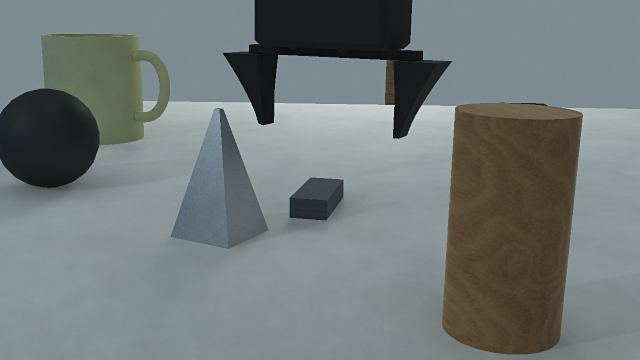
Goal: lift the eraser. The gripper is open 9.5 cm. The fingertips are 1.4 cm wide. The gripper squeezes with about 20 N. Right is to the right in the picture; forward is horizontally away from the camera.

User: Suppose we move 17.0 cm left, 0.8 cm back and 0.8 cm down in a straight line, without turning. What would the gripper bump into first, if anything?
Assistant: The ball
